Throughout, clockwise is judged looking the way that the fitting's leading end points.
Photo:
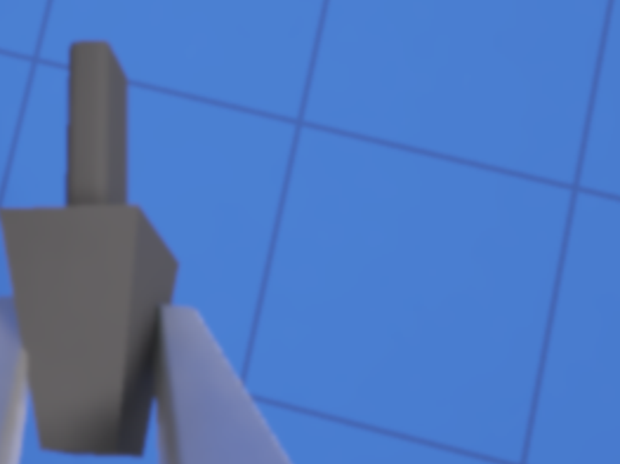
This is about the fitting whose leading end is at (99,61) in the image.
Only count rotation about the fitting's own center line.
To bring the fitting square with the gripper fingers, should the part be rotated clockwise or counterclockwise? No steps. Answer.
clockwise
